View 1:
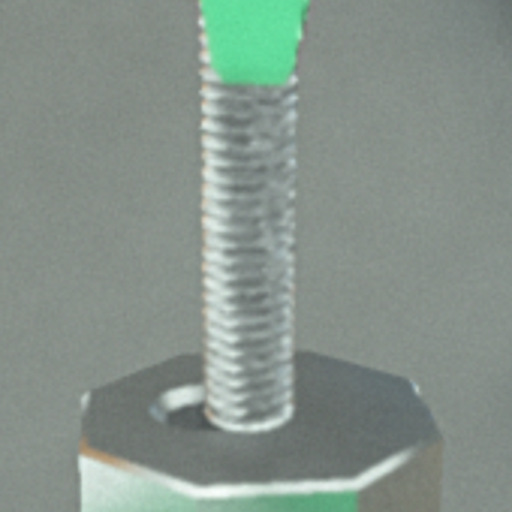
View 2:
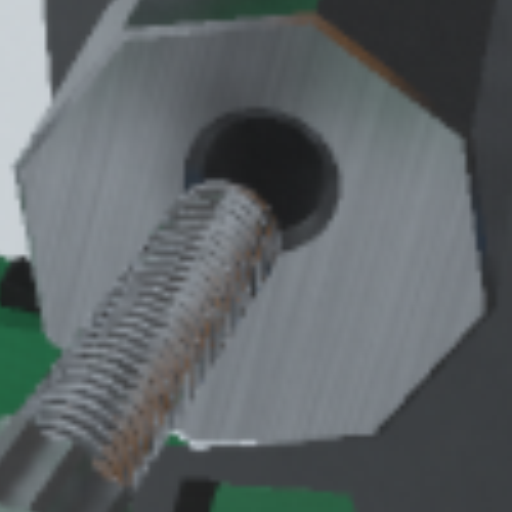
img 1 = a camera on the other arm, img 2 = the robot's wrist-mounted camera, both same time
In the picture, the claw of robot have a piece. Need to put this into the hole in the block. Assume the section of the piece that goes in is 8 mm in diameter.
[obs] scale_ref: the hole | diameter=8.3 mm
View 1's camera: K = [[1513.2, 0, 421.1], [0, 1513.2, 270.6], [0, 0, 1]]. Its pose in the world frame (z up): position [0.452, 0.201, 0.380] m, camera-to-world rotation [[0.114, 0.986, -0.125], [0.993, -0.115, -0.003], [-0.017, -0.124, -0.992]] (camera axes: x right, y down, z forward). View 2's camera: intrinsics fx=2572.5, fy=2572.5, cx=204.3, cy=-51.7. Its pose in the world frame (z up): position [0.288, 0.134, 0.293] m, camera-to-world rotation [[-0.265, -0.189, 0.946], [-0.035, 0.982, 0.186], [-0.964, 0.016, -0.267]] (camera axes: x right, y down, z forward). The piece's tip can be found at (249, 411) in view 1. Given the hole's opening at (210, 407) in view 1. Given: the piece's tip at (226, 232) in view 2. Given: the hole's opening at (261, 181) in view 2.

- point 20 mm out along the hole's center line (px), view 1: (209, 191)
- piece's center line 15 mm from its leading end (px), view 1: (249, 257)
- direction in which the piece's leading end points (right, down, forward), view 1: [-0.05, 0.91, 0.42]
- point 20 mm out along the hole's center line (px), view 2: (211, 319)
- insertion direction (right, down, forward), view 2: [0.17, -0.32, 0.93]
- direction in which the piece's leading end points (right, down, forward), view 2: [0.29, -0.32, 0.90]
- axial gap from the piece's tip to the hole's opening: 0.6 mm
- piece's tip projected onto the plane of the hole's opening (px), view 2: (228, 228)
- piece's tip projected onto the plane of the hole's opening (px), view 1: (249, 417)

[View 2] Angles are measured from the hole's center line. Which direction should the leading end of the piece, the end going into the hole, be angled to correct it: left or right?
left

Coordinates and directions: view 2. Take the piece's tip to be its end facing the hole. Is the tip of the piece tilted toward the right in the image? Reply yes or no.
yes

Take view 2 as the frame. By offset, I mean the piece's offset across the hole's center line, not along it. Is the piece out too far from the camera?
Yes

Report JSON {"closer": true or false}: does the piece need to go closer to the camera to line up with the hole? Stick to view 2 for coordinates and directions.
{"closer": true}

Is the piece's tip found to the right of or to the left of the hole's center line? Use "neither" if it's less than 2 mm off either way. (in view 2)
neither

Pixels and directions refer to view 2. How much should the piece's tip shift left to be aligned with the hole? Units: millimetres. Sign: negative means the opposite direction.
-1.0

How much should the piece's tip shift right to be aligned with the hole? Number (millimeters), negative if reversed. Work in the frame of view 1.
-3.4

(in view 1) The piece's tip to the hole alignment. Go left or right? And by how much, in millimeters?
3.4 mm left
